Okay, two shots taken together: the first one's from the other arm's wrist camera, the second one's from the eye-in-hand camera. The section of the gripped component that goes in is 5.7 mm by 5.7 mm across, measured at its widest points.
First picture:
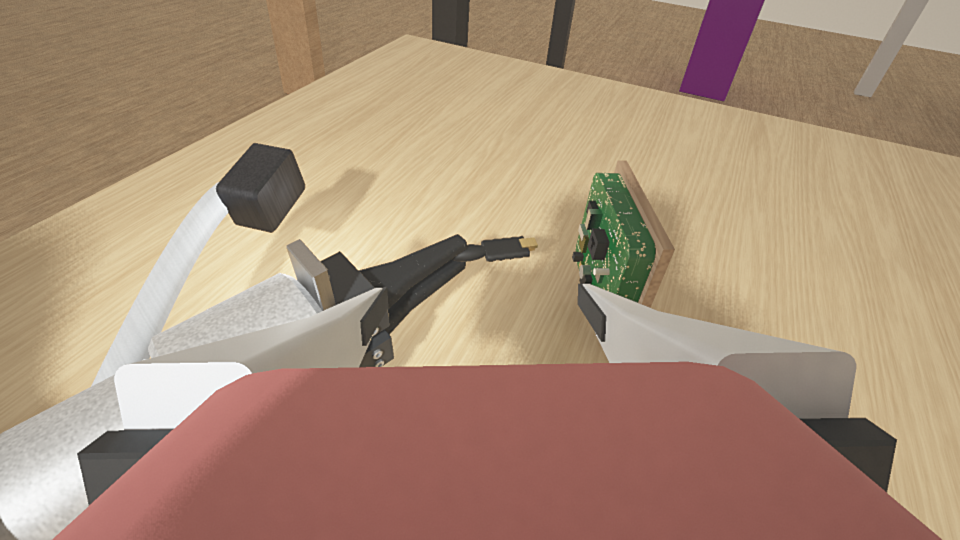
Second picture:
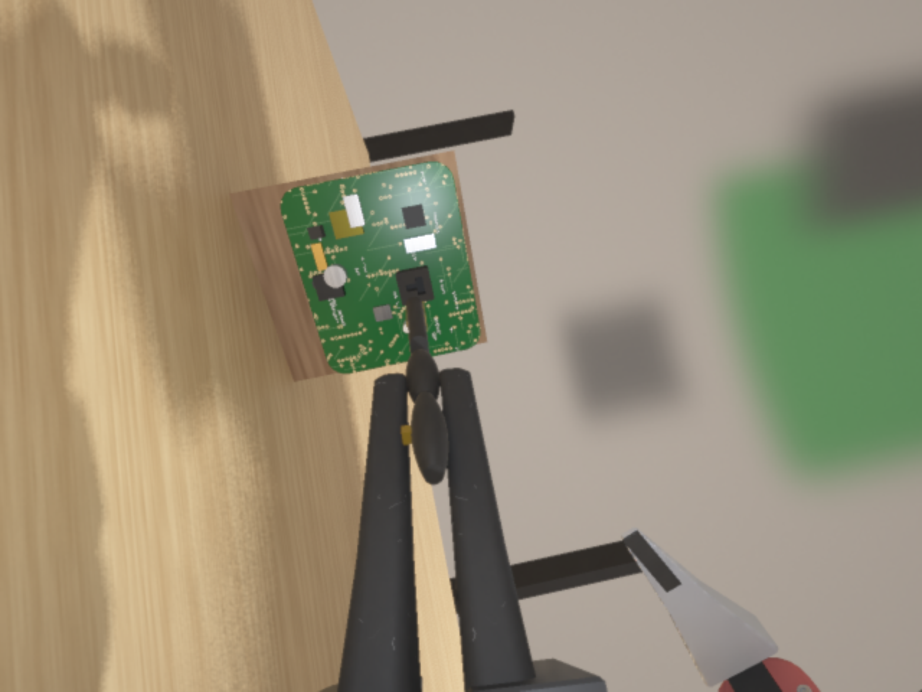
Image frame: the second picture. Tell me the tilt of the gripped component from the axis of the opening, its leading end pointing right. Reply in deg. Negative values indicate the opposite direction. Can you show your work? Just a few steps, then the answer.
Leading end at (415,310)
50 mm back along its center line: (427,420)
If it were straight, that would be at (412,375)
The difference has a component of 13.2 px right
At about 5.21 px/mm, that's 13.2 / 5.21 = 2.5 mm
Its rear end leans asin(2.5 / 50) = 3° that way, so its leading end points left
Final answer: -3
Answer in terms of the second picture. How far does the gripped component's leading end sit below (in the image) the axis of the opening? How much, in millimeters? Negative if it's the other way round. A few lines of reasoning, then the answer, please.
Leading end at (415,310), opening at (415,287)
Gap along the axis ≈ 29.8 mm
Pushed straight in, it lands at (415,290)
Its miss has a component of 3.8 px down in the image
Scale that way ≈ 2.75 px/mm
Offset = 3.8 / 2.75 = 1.4 mm
Final answer: 1.4
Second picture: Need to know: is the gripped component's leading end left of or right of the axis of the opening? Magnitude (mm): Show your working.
Leading end at (415,310), opening at (415,287)
Gap along the axis ≈ 29.8 mm
Pushed straight in, it lands at (415,290)
Its miss has a component of 0.4 px right
Scale that way ≈ 2.79 px/mm
Offset = 0.4 / 2.79 = 0.1 mm
Final answer: right, 0.1 mm
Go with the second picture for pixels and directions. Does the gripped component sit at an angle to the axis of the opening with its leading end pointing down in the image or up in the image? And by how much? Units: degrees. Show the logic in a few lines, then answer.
Leading end at (415,310)
50 mm back along its center line: (427,420)
If it were straight, that would be at (412,375)
The difference has a component of 47.9 px down in the image
At about 4.72 px/mm, that's 47.9 / 4.72 = 10.1 mm
Its rear end leans asin(10.1 / 50) = 12° that way, so its leading end points up in the image
Final answer: up, 12°
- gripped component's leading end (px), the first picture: (535,245)
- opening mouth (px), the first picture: (592,244)
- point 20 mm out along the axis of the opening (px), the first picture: (553,243)
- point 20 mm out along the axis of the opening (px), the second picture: (414,299)
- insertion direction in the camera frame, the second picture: [-0.09, -0.32, 0.94]
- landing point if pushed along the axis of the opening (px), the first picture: (593,246)
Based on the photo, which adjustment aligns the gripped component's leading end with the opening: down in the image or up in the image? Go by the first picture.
up
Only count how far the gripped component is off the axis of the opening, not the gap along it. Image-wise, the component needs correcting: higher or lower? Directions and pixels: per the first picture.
Higher
